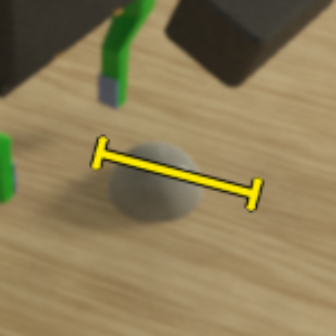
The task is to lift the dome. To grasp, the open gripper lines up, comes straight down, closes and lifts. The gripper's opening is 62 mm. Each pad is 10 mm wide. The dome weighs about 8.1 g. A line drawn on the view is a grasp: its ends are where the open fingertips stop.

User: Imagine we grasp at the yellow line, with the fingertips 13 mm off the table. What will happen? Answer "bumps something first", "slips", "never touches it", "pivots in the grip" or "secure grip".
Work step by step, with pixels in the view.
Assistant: Open fingertips: (99, 152) and (254, 194)
Way in: clear.
The fingers overlap it by 6 mm from their tips.
They meet a corner or a slope.
That's too steep for friction to hold.
Answer: slips
